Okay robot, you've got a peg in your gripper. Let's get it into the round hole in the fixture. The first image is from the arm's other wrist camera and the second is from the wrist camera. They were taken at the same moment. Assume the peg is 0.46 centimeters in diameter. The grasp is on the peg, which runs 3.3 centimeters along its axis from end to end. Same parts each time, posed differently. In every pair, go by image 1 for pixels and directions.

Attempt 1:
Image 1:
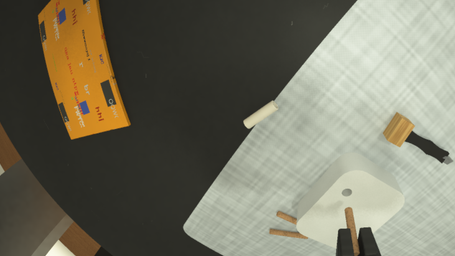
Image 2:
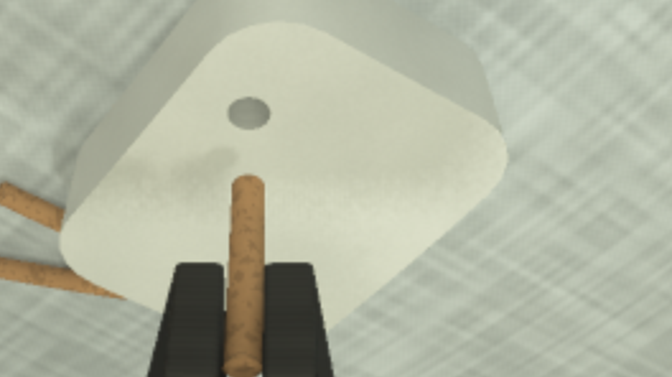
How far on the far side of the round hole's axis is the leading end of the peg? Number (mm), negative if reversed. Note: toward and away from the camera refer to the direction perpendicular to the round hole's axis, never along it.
4.1
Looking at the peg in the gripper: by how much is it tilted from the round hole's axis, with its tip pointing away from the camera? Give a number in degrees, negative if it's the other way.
0
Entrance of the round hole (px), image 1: x=346, y=192
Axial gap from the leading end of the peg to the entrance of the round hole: 10.4 mm

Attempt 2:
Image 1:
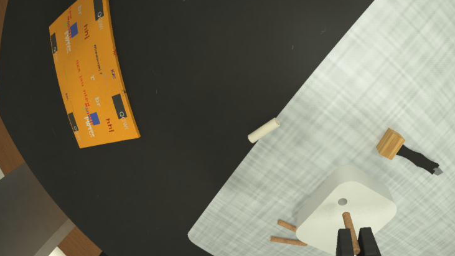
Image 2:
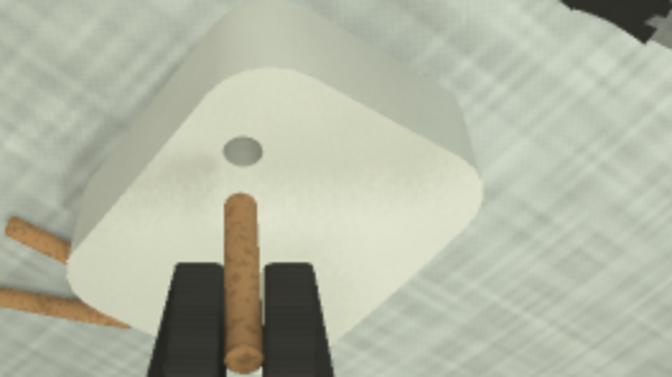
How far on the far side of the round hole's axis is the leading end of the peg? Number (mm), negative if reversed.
-4.2
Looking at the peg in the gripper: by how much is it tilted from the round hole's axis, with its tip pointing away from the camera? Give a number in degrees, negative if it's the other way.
6
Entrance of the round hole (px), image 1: x=342, y=201
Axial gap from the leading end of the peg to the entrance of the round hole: 16.8 mm

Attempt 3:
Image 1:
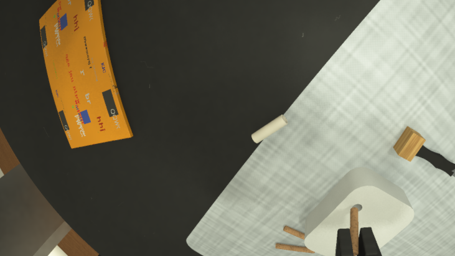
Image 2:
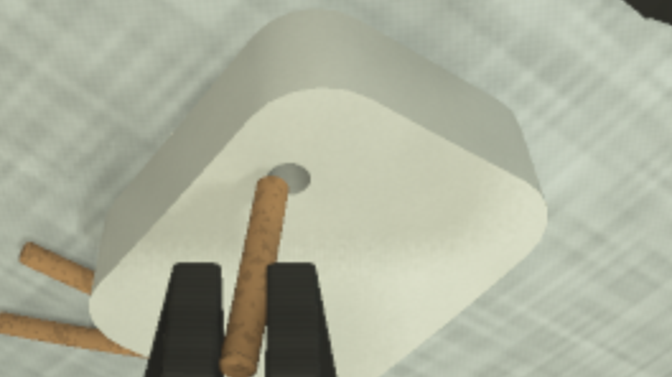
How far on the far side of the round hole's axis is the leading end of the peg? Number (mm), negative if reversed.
-1.9
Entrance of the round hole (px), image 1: x=357, y=208
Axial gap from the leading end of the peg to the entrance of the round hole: 2.6 mm

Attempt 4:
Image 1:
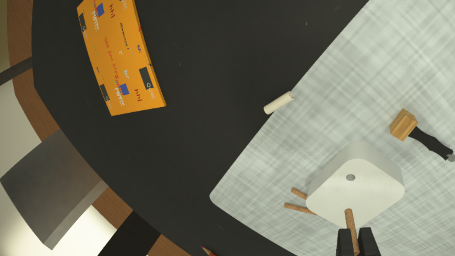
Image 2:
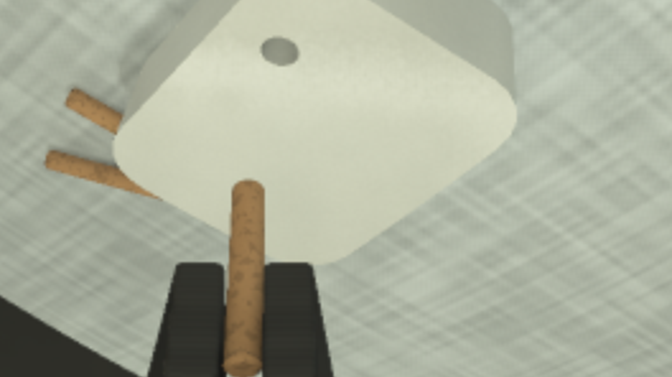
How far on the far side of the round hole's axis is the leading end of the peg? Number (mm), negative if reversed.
0.7
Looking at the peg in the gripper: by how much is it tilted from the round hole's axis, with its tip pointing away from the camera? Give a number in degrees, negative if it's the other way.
8
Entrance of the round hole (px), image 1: x=350, y=177
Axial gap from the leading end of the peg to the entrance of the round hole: 28.7 mm

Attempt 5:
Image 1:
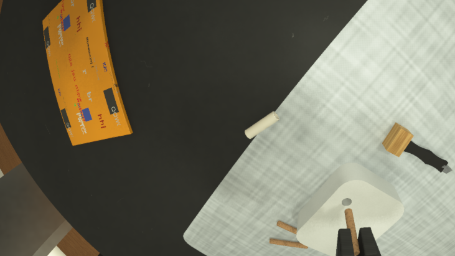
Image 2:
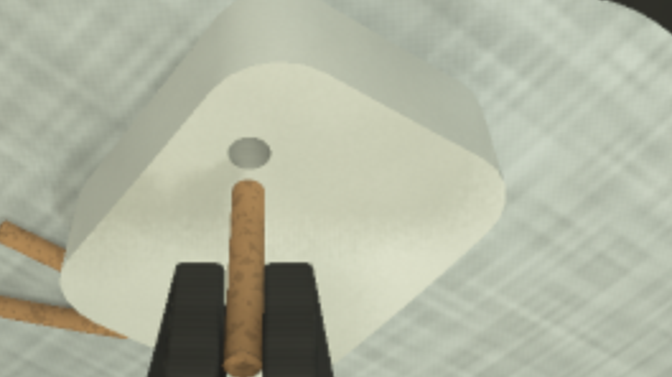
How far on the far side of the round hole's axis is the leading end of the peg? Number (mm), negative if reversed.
0.0
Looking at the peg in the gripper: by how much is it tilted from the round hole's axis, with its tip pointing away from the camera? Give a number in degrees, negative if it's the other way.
0
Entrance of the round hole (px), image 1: x=346, y=202
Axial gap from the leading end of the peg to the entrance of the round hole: 7.9 mm

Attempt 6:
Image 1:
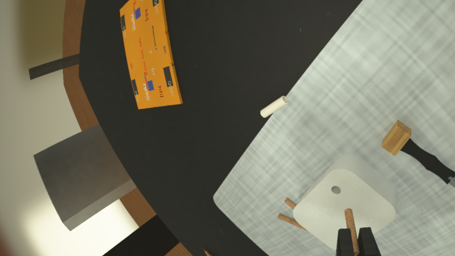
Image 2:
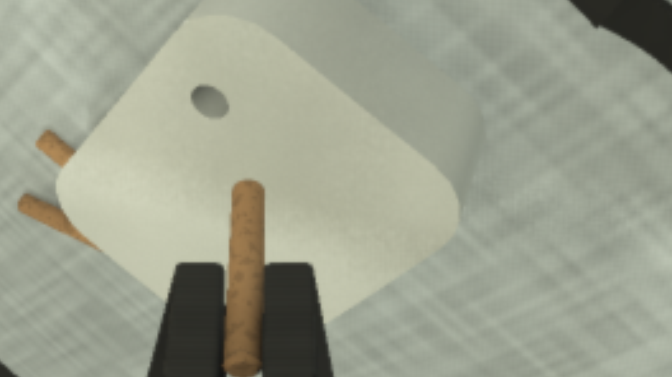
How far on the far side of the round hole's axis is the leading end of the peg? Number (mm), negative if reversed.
0.3
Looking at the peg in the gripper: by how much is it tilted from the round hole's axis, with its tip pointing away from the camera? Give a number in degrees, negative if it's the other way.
6
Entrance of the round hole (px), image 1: x=336, y=190
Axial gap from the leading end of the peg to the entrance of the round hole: 12.5 mm
